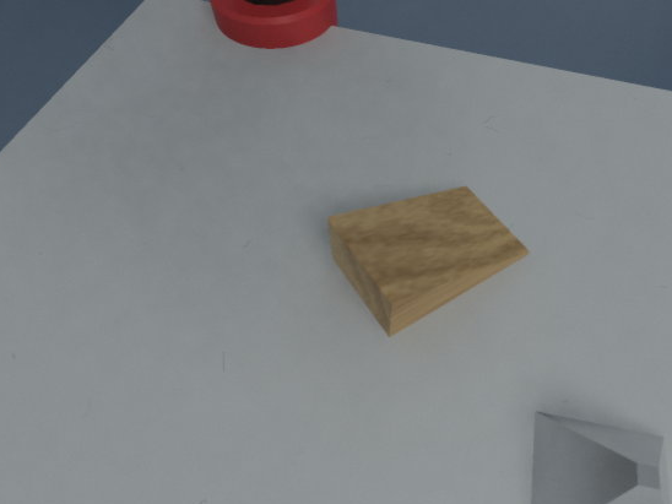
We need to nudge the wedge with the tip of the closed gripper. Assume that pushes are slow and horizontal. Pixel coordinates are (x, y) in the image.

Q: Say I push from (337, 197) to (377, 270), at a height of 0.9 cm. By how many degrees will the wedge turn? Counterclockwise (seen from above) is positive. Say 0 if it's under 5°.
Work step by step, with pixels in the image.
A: In the image, it goes mostly down.
The center of mass is at (413, 254).
The push's line passes left of the center of mass.
Pushing down, left of the center of mass, turns it counterclockwise.
Answer: 31
